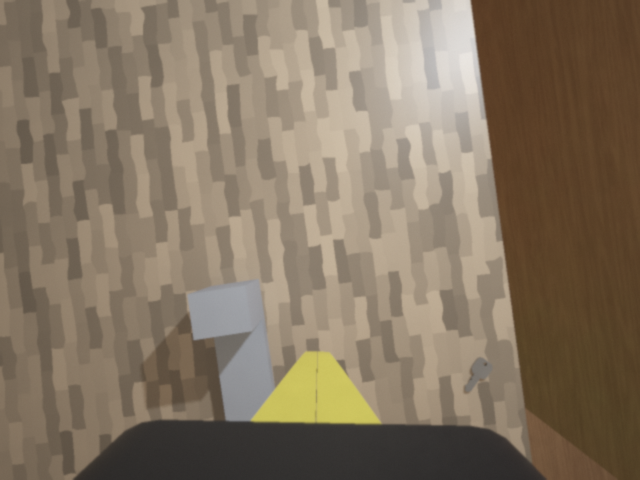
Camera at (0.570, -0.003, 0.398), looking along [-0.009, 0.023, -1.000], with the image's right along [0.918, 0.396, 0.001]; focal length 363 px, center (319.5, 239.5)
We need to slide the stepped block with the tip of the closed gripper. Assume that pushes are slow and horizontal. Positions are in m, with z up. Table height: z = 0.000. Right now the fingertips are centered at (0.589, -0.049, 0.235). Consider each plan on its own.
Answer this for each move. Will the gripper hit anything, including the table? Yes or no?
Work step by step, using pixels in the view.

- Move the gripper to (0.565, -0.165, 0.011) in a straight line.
Path of the gripper's tip: (317, 360) to (254, 388)
Height above the table: 0.235 m to 0.011 m
After 0.247 m, a finger hits the stepped block at (258, 385).
Answer: Yes

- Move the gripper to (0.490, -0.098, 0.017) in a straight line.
Path of the gripper's tip: (317, 360) to (213, 302)
Height above the table: 0.235 m to 0.017 m
After 0.181 m, a finger hits the stepped block at (231, 306).
Answer: Yes
